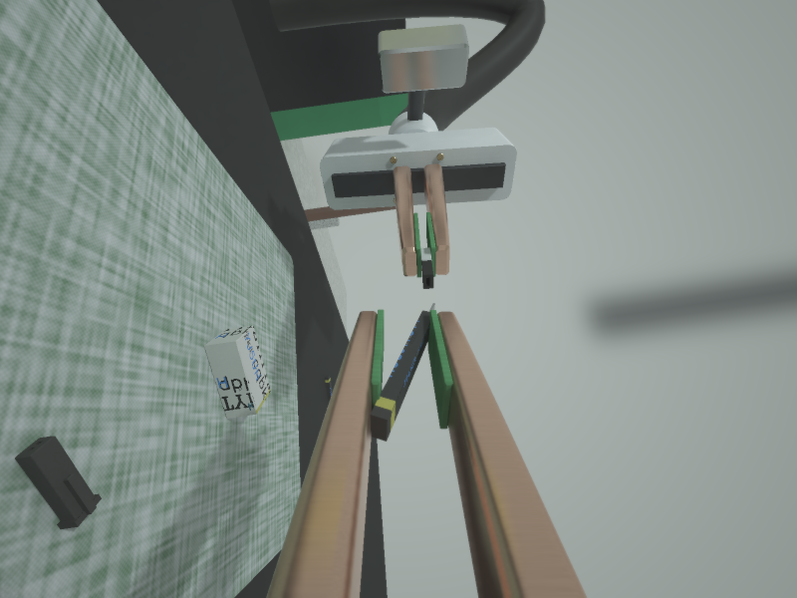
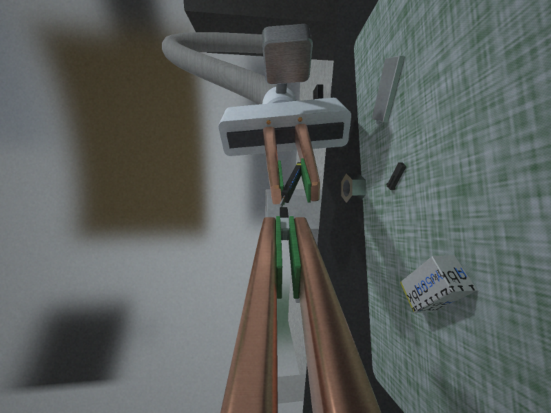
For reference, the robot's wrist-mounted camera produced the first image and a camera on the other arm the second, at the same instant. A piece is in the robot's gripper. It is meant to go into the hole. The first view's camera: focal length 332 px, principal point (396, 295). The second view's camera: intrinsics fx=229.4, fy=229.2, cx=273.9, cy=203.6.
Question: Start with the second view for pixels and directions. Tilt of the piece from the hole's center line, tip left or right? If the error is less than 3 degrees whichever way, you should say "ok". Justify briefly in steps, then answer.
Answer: Tip at (280, 206)
50 mm back along its center line: (297, 172)
If it were straight, that would be at (279, 179)
The difference has a component of 18.3 px right
At about 1.18 px/mm, that's 18.3 / 1.18 = 15.5 mm
Its tail end leans asin(15.5 / 50) = 18° that way, so its tip points left
Answer: left

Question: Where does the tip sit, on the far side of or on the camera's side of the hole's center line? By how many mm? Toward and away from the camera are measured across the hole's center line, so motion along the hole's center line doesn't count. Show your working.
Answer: The second view: tip at (280, 206), hole at (283, 212)
The first view: tip at (433, 306), hole at (428, 281)
Let g be the gap along the axis, d the offset away from the second view's camera, and s the offset to the right in the second view
s ≈ -1.5 mm
In the second view it looks 4.7 mm out along the axis: 0.48 g - 0.88 d - 0.01 s = 4.7
In the first view it looks 10.4 mm out along the axis: 0.59 g + 0.8 d - 0.11 s = 10.4
Solving: g = 14.1 mm, d = 2.4 mm
Answer: 2.4 mm to the far side

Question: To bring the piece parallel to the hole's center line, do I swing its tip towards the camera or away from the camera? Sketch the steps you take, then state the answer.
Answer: Tip at (280, 206)
50 mm back along its center line: (297, 172)
If it were straight, that would be at (279, 179)
The difference has a component of 7.4 px towards the camera
At about 1.12 px/mm, that's 7.4 / 1.12 = 6.6 mm
Its tail end leans asin(6.6 / 50) = 8° that way, so its tip points away from the camera
Answer: towards

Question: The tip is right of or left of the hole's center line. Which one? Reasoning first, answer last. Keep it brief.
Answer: Tip at (280, 206), hole at (283, 212)
Gap along the axis ≈ 14.1 mm
Pushed straight in, it lands at (281, 216)
Its miss has a component of 2.5 px left
Scale that way ≈ 1.65 px/mm
Offset = 2.5 / 1.65 = 1.5 mm
Answer: left

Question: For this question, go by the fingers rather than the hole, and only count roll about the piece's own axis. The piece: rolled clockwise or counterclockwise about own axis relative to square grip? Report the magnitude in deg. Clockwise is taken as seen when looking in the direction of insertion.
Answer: Hard to tell from this view: somewhere between 25 degrees clockwise and 8 degrees counterclockwise. A closer look or another angle would help.

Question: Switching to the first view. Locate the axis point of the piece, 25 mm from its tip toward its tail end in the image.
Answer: (417, 343)

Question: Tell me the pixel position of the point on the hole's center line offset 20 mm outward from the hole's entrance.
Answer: (431, 311)

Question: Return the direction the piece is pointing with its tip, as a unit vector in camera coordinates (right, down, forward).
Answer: [0.32, -0.48, 0.82]

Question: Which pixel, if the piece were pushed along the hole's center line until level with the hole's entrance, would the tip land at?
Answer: (431, 286)

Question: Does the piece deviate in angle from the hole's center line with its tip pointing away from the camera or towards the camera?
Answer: away

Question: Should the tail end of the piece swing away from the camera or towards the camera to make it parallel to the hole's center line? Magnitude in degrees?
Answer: 11 degrees away

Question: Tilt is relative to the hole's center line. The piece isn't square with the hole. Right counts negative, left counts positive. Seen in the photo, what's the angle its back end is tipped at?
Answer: 17°
